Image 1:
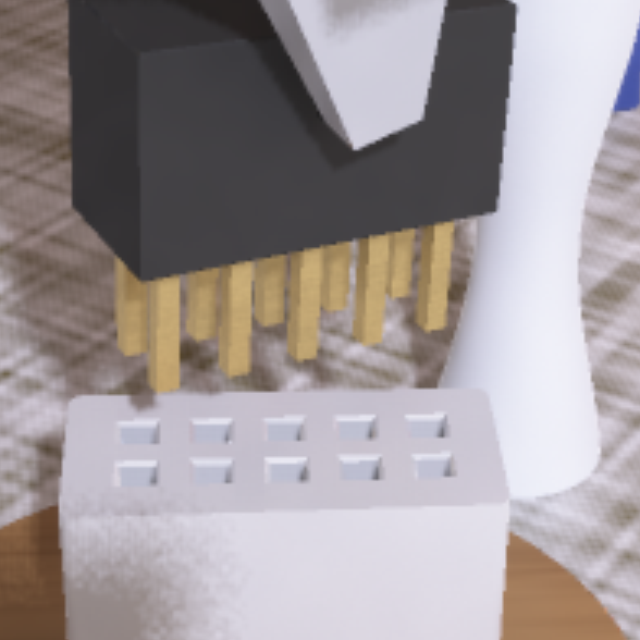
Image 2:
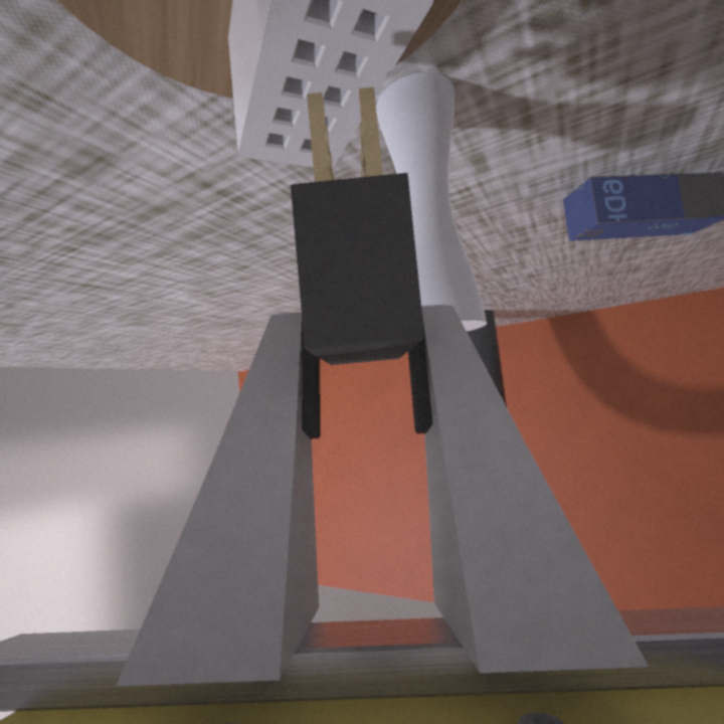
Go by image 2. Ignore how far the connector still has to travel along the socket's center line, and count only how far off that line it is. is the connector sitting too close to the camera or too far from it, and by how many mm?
too far from the camera, 2 mm
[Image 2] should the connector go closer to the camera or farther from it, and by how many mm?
closer to the camera, 2 mm
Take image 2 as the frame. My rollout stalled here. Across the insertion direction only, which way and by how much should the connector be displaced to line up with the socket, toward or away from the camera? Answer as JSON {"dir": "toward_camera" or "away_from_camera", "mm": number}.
{"dir": "toward_camera", "mm": 2}
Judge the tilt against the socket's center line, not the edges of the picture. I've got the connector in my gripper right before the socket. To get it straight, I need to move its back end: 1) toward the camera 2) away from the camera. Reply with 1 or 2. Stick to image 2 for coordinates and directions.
1
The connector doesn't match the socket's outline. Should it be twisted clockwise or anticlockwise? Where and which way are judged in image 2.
clockwise
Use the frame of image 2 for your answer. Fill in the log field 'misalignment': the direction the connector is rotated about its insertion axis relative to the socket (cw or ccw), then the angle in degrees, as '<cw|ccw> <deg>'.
ccw 25
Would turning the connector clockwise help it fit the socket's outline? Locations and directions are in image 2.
Yes.
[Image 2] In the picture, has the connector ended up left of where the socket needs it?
No
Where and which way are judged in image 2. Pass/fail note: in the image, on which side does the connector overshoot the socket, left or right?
Right
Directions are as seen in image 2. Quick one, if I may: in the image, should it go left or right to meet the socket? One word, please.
left
